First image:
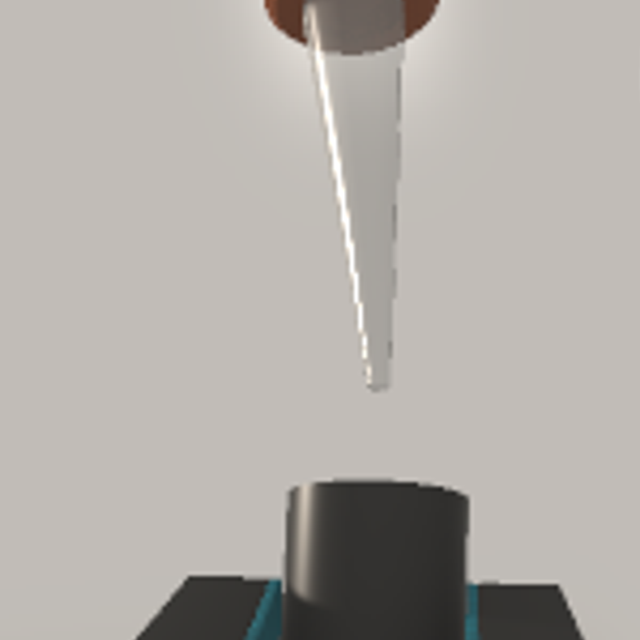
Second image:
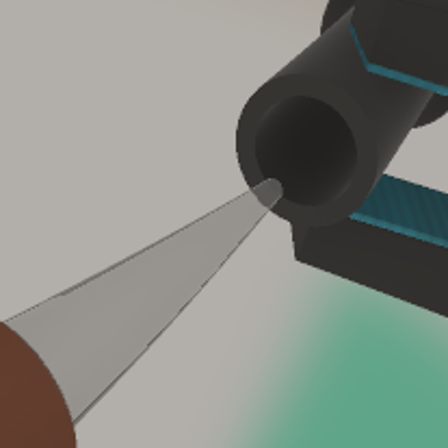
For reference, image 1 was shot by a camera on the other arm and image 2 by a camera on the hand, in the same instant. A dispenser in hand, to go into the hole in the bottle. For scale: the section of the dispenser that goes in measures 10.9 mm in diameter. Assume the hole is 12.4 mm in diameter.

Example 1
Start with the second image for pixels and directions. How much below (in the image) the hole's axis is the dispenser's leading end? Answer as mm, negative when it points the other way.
0.3
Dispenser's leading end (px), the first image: x=379, y=387
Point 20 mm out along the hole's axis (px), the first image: x=386, y=297
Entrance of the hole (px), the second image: x=305, y=151
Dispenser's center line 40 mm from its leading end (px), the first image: x=355, y=38
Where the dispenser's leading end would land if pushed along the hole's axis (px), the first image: x=375, y=497
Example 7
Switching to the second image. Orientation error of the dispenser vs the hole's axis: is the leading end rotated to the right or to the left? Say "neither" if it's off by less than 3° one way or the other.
Right
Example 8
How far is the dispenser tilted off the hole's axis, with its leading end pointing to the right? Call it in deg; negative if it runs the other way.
7
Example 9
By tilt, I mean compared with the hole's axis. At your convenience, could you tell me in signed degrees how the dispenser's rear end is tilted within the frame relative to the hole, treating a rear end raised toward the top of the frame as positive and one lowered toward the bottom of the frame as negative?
-6°
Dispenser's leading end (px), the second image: x=273, y=188
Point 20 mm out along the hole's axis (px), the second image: x=243, y=218
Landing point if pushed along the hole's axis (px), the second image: x=304, y=154
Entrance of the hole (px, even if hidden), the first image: x=378, y=497
